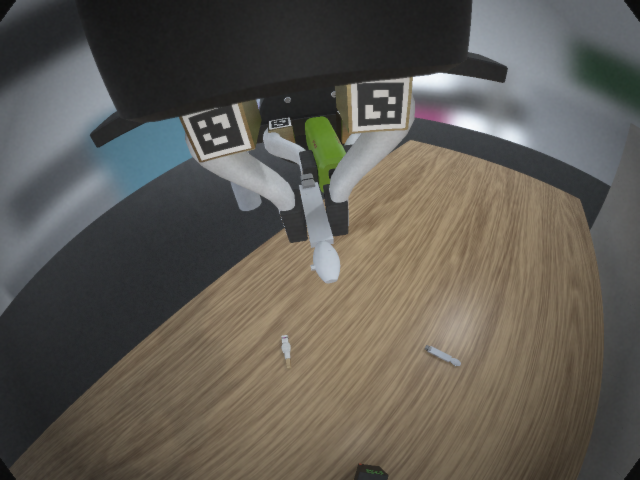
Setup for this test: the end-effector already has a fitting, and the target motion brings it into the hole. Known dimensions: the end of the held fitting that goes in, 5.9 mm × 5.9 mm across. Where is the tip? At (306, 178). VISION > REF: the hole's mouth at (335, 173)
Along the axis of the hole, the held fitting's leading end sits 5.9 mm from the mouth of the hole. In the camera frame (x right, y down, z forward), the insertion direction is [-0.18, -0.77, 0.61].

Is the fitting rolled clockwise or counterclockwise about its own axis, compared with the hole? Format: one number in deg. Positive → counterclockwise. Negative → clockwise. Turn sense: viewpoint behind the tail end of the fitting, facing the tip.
0
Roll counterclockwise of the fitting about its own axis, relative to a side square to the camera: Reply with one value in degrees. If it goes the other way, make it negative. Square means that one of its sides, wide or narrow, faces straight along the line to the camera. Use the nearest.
-5
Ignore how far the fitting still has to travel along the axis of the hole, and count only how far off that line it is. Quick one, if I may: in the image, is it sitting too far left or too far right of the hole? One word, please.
left
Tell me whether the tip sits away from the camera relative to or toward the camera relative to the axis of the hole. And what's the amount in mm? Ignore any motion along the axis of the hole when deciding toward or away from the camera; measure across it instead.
Toward, 7.0 mm
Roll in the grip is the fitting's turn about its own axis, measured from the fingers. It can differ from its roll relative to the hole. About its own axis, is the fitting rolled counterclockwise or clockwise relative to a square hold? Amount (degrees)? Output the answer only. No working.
Clockwise, 2 degrees
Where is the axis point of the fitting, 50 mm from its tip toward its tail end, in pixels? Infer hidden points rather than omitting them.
(327, 267)
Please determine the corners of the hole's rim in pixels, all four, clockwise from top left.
(328, 169), (341, 167), (341, 177), (329, 179)
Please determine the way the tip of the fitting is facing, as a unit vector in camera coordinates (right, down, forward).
[-0.18, -0.77, 0.61]
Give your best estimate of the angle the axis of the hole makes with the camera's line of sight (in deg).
39 degrees
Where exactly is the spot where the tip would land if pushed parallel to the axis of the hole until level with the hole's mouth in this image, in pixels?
(305, 171)
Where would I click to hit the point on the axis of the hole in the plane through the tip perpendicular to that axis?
(337, 180)
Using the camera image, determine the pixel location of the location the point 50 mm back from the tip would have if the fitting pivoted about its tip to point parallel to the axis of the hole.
(327, 267)
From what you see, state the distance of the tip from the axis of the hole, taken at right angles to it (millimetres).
15.9 mm
